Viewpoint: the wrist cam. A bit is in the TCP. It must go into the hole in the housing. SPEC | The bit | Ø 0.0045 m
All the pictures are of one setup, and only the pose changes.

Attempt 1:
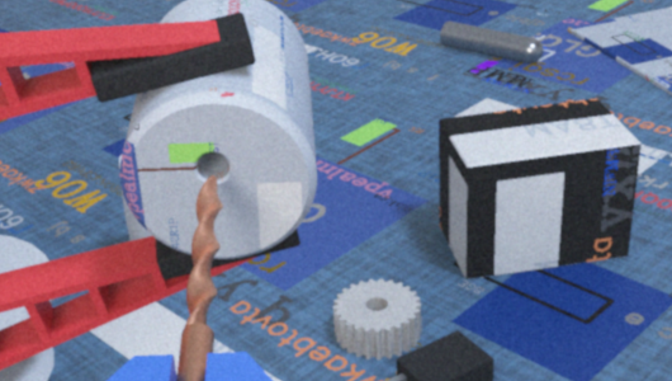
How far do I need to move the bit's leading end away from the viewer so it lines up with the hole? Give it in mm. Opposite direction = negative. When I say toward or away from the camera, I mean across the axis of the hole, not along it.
0.0
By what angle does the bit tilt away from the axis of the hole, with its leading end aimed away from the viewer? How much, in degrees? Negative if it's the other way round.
0
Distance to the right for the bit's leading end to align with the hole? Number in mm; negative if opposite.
0.0
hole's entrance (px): (213, 167)
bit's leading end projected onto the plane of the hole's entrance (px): (213, 167)
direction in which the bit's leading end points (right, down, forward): [-0.02, -0.57, 0.82]

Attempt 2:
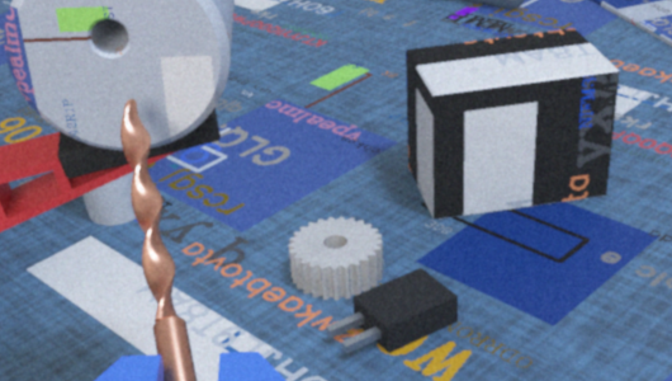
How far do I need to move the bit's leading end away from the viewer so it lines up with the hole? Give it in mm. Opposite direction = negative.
-7.9
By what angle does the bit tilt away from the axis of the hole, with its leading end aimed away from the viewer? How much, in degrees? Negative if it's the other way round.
-17
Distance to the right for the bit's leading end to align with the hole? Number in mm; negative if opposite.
-5.8
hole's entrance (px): (109, 38)
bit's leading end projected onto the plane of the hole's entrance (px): (134, 93)
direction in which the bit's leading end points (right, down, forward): [-0.22, -0.83, 0.52]

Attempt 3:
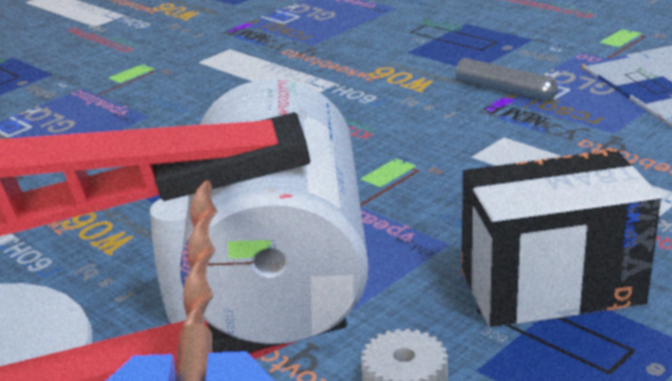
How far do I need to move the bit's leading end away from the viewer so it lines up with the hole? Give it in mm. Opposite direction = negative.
16.3
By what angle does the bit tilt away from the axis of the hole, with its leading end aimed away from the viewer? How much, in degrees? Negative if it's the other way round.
1
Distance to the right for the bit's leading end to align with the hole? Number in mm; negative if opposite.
11.8
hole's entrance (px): (269, 262)
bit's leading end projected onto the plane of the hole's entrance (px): (206, 183)
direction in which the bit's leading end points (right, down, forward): [-0.04, -0.55, 0.83]

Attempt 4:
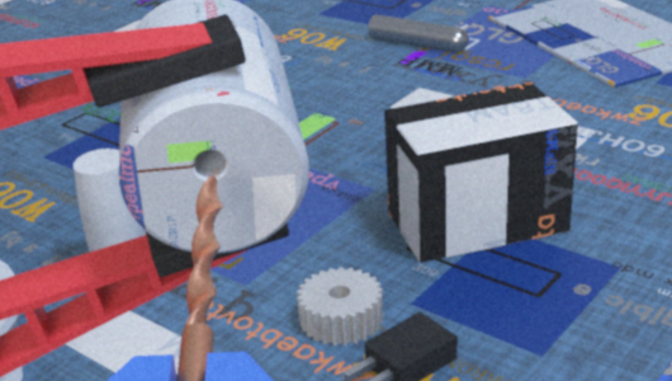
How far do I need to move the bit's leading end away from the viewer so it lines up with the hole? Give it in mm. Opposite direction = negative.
2.9
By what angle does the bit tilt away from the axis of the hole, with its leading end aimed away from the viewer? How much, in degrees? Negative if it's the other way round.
0
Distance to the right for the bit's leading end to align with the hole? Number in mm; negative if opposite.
0.2
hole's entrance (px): (210, 165)
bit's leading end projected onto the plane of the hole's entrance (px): (207, 151)
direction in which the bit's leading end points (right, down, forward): [-0.02, -0.57, 0.82]

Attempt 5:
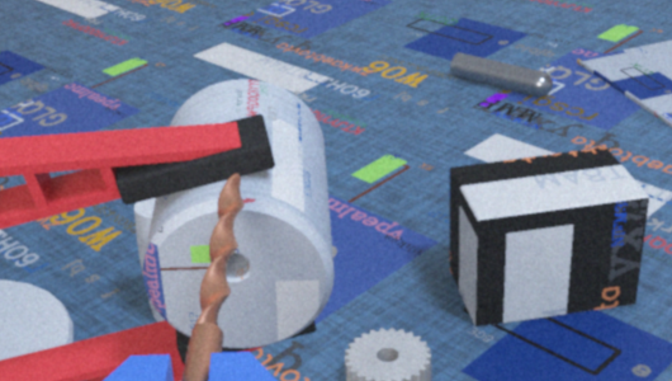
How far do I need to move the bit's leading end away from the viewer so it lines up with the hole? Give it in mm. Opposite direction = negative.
17.8
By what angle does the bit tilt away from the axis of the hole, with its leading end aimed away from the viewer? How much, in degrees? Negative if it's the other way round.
0
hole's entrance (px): (233, 267)
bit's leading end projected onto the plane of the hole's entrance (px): (234, 183)
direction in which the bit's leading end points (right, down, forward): [0.05, -0.58, 0.81]

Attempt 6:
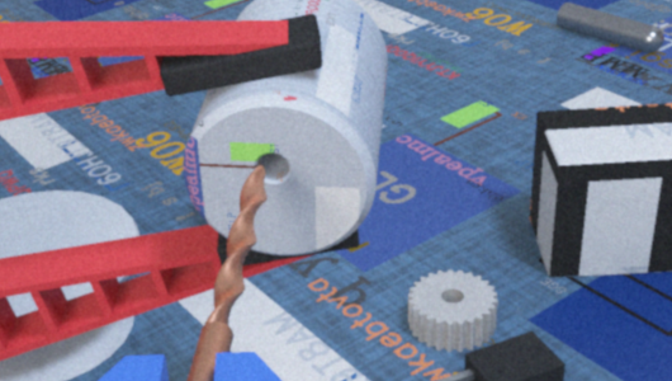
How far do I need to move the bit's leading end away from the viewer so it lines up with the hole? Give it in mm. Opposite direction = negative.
3.3
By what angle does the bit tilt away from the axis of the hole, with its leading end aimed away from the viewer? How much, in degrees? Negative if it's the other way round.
0
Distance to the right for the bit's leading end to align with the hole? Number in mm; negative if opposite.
1.9
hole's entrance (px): (272, 168)
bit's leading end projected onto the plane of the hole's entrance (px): (265, 150)
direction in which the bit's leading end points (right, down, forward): [0.12, -0.61, 0.79]

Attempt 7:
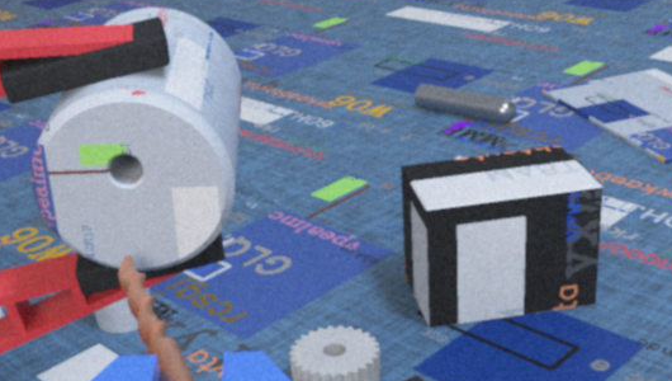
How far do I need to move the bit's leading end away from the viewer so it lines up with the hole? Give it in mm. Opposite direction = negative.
-16.0
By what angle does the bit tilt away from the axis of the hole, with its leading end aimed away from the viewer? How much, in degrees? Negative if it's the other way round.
17
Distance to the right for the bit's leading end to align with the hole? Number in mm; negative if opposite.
-4.5
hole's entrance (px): (125, 170)
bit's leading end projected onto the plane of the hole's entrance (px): (130, 255)
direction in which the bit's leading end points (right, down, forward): [-0.29, -0.27, 0.92]
